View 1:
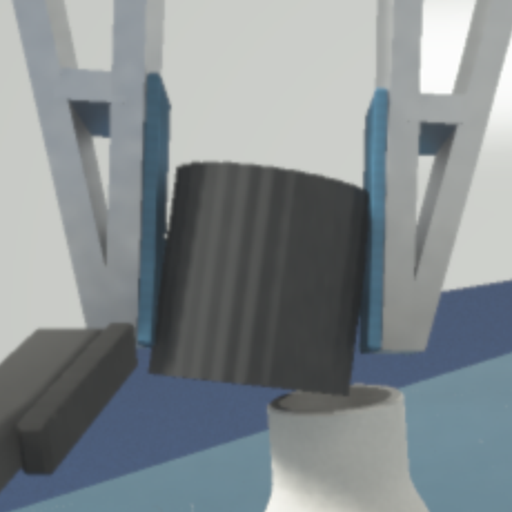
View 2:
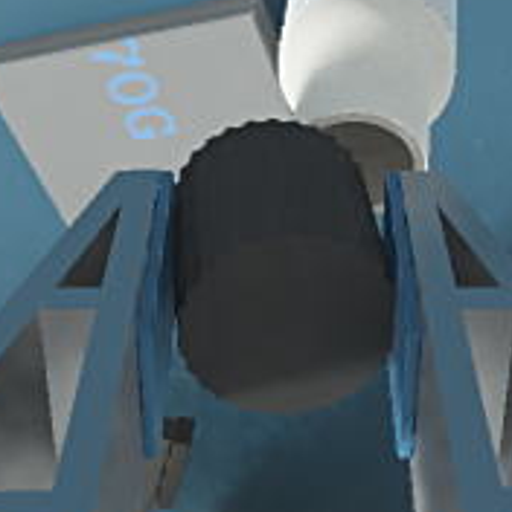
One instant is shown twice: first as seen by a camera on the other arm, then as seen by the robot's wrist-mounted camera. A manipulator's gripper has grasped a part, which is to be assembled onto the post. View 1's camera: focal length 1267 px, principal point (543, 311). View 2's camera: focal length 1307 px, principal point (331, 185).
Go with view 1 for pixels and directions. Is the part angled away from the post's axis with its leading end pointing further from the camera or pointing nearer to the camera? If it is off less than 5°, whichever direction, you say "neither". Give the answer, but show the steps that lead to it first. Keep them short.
If it were straight, the part would be seen about 79° from end-on
It's seen about 90° from end-on
Its tail end leans 90 - 79 = 11° further from the camera, so its leading end points nearer to the camera
=> nearer
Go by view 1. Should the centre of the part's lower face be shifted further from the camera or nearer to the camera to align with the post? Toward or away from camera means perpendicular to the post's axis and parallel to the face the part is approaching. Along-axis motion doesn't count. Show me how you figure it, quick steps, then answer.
View 1: leading end at (249, 385), post at (335, 398)
View 2: leading end at (269, 204), post at (357, 165)
Let g be the gap along the axis, d the offset away from view 1's camera, and s the offset to the right in view 1
s ≈ -10.2 mm
In view 1 it looks 2.4 mm out along the axis: 0.98 g + 0.21 d + 0.01 s = 2.4
In view 2 it looks 5.7 mm out along the axis: 0.67 g - 0.75 d - 0.02 s = 5.7
Solving: g = 3.5 mm, d = -4.2 mm
=> further
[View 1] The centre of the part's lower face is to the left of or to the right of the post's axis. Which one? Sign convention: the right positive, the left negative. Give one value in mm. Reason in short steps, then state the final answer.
Leading end at (249, 385), post at (335, 398)
Gap along the axis ≈ 3.4 mm
Pushed straight on, it lands at (252, 412)
Its miss has a component of 84.5 px to the left
Scale that way ≈ 8.29 px/mm
Offset = 84.5 / 8.29 = 10.2 mm
=> -10.2
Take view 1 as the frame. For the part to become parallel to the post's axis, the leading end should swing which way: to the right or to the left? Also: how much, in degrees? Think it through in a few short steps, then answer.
Leading end at (249, 385)
20 mm back along its center line: (271, 221)
If it were straight, that would be at (236, 219)
The difference has a component of 34.2 px to the right
At about 8.55 px/mm, that's 34.2 / 8.55 = 4.0 mm
Its tail end leans asin(4.0 / 20) = 12° that way, so its leading end points to the left
=> 12° right
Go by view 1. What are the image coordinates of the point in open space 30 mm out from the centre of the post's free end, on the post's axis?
(318, 157)
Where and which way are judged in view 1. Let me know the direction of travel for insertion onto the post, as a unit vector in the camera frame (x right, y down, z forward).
[0.05, 0.99, 0.15]
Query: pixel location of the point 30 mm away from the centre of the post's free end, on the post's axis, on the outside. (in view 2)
(337, 357)
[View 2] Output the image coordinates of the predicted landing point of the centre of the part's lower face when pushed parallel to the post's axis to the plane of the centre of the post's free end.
(272, 185)
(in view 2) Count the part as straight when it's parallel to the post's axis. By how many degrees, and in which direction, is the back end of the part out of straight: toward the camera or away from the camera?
12°, toward the camera
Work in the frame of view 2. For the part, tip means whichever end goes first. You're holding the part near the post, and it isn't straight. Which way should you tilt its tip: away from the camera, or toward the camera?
toward
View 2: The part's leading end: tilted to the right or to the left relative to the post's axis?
left
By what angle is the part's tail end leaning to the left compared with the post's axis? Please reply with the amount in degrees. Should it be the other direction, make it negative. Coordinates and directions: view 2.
-11
